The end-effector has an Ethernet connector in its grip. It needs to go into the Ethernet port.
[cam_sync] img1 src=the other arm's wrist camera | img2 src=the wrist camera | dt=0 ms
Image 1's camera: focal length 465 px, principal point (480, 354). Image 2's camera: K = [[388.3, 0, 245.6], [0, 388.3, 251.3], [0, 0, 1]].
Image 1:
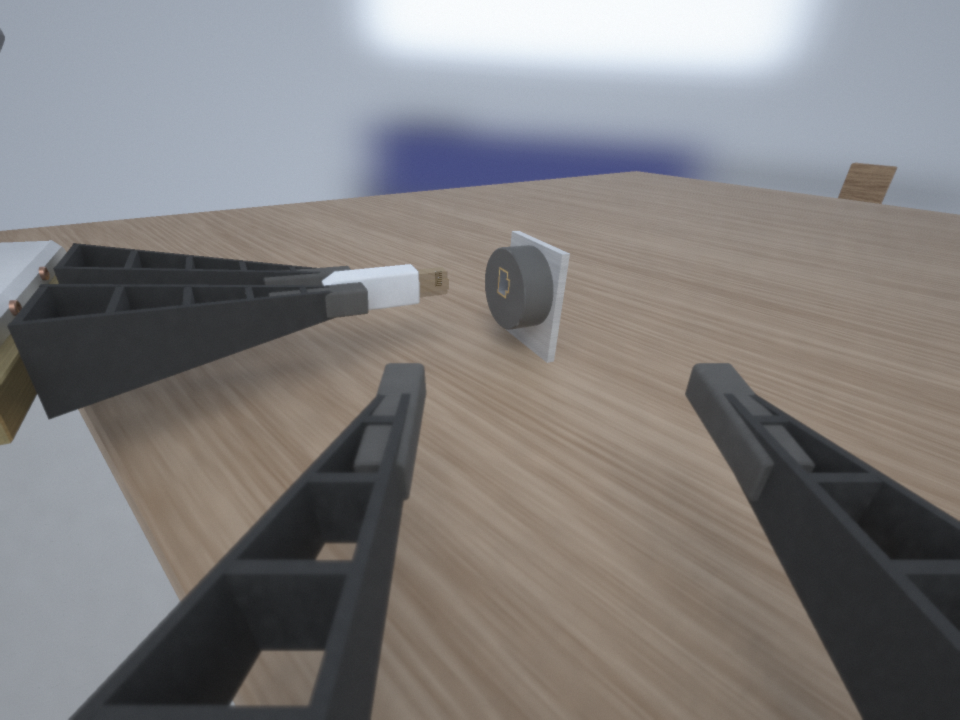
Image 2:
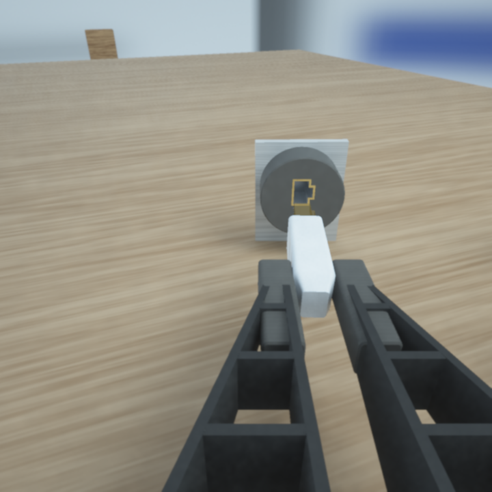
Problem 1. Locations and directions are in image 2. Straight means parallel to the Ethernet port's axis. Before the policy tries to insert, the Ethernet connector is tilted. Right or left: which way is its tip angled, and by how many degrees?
Right, 2.1 degrees

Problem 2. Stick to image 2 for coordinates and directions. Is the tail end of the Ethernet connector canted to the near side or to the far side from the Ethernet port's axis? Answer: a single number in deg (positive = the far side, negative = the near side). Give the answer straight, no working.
0.8

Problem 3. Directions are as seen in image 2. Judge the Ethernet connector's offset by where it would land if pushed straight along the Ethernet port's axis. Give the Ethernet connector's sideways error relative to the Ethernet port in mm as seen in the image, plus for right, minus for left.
-2.5 mm

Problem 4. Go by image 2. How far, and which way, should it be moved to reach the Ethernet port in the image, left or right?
2.5 mm right

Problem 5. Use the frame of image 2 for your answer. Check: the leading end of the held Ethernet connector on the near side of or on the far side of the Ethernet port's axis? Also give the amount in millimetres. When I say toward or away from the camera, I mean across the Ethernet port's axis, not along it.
near side, 4.0 mm

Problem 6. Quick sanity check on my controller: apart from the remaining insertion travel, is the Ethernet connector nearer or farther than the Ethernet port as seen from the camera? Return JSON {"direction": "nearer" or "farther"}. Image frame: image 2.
{"direction": "nearer"}

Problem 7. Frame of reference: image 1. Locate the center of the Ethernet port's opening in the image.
(502, 282)

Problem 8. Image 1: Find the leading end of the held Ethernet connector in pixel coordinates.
(445, 280)

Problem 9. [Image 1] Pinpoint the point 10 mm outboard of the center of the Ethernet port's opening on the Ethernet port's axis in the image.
(485, 284)

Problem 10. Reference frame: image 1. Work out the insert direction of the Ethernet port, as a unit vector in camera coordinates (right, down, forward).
[0.89, -0.16, 0.42]

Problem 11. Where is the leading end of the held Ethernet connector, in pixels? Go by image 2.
(300, 215)

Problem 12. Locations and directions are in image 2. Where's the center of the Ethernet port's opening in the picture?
(301, 192)

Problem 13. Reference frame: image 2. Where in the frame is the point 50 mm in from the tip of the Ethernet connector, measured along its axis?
(312, 291)

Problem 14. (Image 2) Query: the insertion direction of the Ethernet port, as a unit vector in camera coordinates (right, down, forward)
[0.01, -0.54, 0.84]

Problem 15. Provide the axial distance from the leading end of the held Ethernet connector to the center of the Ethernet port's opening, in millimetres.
30.5 mm

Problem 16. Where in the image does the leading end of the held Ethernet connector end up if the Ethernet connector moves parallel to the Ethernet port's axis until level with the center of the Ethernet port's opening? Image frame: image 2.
(294, 186)

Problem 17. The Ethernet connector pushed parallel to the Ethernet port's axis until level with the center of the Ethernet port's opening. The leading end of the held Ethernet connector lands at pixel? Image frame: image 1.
(499, 274)
